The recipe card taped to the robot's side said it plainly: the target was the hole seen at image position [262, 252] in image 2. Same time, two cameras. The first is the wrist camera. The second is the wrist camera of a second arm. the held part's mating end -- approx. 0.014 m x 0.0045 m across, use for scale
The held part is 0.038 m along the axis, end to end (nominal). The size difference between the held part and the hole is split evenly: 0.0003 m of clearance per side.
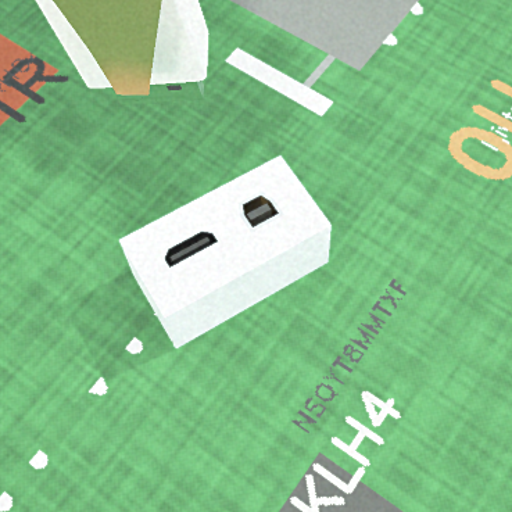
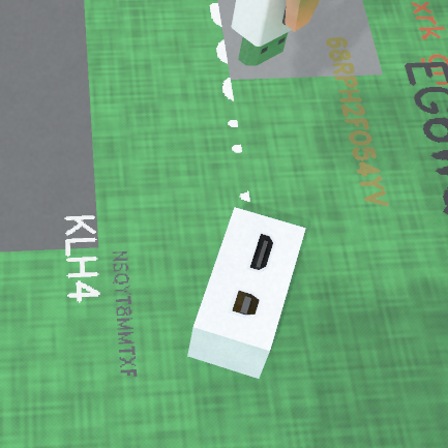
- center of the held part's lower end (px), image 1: (163, 91)
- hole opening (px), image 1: (189, 247)
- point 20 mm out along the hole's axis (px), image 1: (180, 210)
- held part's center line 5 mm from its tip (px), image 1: (155, 74)
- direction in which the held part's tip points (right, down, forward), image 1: [0.11, 0.42, 0.90]
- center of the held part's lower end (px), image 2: (263, 54)
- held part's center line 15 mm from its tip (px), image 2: (275, 3)
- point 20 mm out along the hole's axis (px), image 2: (272, 220)
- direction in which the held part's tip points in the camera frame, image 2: [-0.07, 0.56, 0.82]
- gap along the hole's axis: 85.4 mm
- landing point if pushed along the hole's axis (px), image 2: (223, 235)
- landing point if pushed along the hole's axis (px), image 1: (209, 294)
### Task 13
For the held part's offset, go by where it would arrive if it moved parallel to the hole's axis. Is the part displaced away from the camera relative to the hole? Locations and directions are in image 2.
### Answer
Yes
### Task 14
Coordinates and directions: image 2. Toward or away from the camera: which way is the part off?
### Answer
Away from the camera
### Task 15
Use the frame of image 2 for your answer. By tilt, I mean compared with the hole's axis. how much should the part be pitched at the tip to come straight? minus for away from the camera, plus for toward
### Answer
-7°
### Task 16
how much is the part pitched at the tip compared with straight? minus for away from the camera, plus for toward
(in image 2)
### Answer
+7°
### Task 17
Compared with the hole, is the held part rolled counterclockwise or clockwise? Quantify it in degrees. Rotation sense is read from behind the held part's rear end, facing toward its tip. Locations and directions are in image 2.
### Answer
clockwise, 32 degrees
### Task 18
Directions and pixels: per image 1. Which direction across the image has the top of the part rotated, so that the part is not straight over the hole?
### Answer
Left
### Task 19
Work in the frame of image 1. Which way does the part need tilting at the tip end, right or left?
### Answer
Left
